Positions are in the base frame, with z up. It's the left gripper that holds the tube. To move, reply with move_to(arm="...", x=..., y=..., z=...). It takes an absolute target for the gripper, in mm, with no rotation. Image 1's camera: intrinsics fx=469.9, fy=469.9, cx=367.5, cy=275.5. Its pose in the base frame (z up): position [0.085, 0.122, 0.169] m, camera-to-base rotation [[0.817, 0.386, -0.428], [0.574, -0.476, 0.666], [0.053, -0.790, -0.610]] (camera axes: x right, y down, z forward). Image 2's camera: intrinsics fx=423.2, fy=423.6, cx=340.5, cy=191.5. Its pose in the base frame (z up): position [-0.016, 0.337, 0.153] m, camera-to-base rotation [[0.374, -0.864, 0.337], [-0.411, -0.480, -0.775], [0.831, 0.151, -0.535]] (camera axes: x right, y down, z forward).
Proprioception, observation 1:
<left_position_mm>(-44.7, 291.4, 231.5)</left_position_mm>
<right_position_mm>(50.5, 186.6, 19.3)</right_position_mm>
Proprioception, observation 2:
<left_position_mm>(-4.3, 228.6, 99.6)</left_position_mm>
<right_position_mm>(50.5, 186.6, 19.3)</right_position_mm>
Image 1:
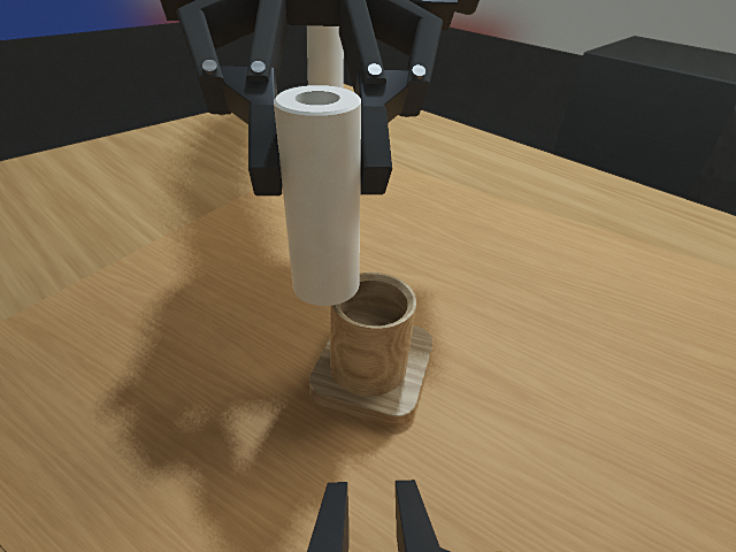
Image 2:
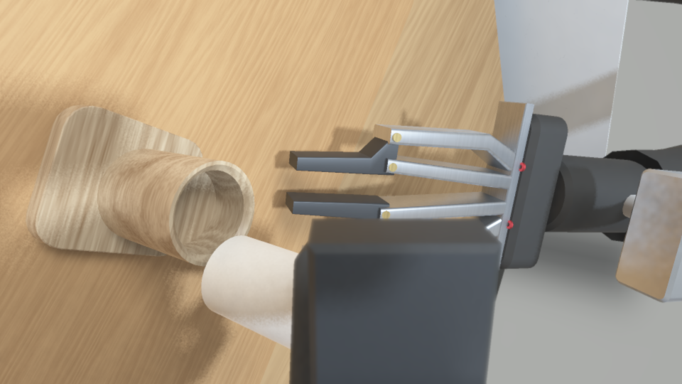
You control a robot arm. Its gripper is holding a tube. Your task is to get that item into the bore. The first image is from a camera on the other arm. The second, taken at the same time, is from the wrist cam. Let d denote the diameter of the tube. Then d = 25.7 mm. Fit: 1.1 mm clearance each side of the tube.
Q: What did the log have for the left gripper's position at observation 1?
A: (-44.7, 291.4, 231.5)
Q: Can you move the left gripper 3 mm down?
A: move_to(arm="left", x=-4.3, y=228.6, z=96.6)
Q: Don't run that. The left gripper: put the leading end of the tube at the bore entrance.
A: move_to(arm="left", x=10.5, y=240.5, z=92.2)
